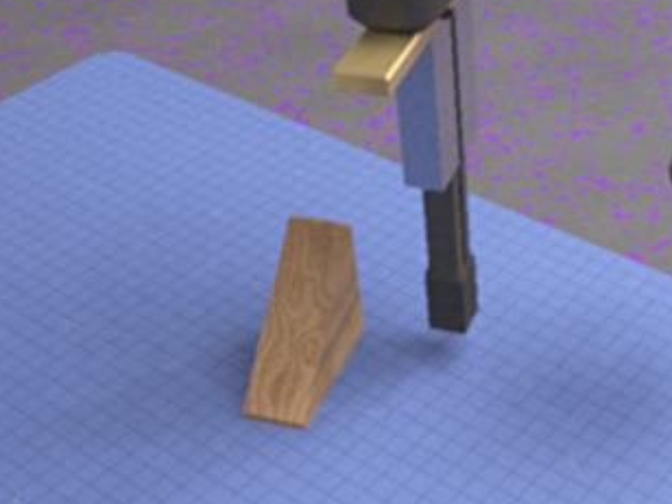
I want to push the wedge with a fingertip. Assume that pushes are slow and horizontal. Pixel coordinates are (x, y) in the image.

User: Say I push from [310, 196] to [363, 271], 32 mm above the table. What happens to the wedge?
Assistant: It slides, and turns clockwise by about 25° (seen from above).
